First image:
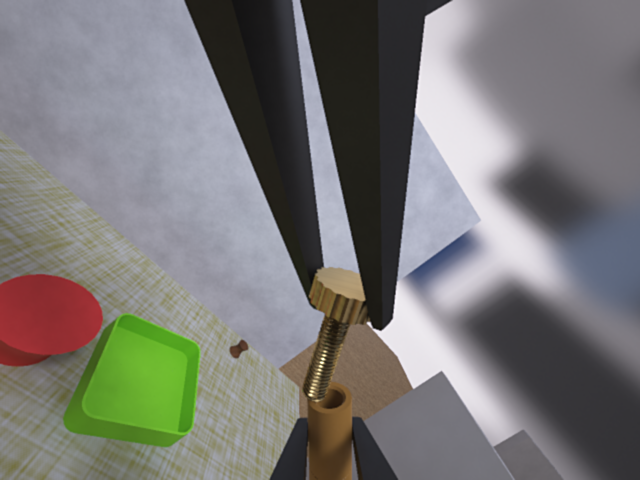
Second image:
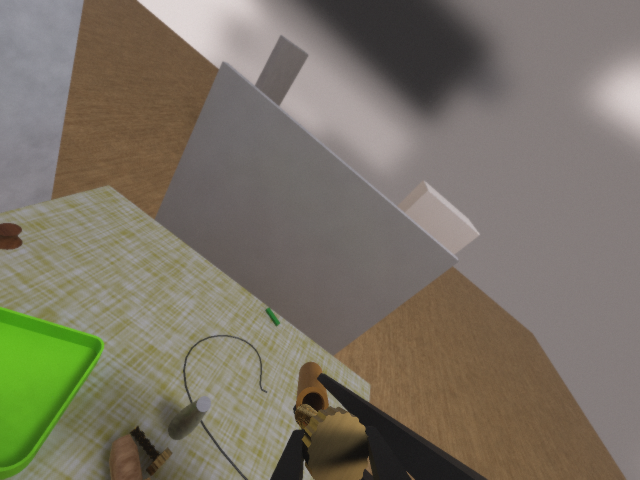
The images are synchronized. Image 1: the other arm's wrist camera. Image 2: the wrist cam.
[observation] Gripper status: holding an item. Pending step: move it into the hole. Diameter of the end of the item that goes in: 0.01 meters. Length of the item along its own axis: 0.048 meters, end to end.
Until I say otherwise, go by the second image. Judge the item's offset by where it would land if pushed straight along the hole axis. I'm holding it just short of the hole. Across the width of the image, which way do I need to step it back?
To the right.
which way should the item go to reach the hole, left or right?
right
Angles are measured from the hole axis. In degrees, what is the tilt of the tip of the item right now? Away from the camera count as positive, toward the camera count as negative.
+6.9°
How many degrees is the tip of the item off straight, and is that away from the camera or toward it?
6.9°, away from the camera
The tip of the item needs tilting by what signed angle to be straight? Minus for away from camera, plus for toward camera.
+6.9°
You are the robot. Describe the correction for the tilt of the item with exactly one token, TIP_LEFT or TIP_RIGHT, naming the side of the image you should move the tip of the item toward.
TIP_RIGHT
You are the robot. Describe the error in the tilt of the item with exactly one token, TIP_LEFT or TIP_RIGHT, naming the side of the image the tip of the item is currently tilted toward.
TIP_LEFT
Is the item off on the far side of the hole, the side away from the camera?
Yes
